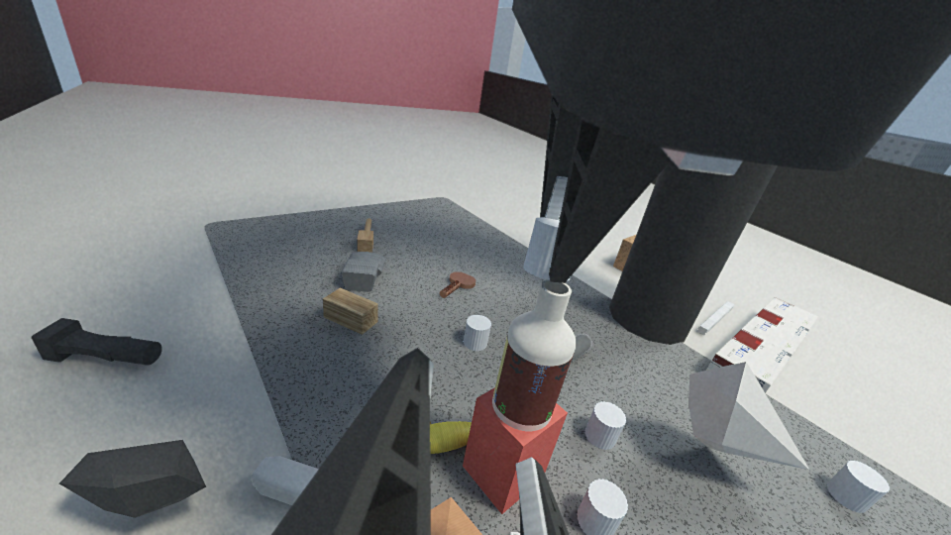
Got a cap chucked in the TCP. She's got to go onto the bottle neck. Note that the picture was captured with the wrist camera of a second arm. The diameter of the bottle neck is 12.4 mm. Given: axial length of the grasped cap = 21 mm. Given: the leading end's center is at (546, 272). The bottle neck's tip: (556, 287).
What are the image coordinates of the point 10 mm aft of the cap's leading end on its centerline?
(552, 249)

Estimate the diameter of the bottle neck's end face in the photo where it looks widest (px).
31

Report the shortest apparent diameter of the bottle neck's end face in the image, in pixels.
15

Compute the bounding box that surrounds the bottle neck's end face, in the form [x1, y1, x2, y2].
[541, 279, 571, 295]

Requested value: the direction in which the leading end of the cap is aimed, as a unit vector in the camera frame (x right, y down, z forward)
[-0.20, 0.93, 0.30]

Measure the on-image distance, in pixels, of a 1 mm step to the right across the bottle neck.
2.5

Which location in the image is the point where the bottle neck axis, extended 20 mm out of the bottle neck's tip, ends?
(569, 242)

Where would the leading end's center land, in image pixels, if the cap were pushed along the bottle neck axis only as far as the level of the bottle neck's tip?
(544, 280)

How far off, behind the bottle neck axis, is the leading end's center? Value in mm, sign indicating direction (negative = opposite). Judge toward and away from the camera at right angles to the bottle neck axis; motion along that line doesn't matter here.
3.0

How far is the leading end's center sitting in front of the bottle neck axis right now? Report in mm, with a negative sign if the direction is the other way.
-3.0

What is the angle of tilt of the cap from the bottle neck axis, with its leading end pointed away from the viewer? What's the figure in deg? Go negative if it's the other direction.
-12

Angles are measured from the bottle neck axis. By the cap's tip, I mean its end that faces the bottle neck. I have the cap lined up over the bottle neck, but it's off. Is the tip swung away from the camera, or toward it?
Toward the camera.

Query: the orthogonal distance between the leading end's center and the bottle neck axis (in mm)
6.2
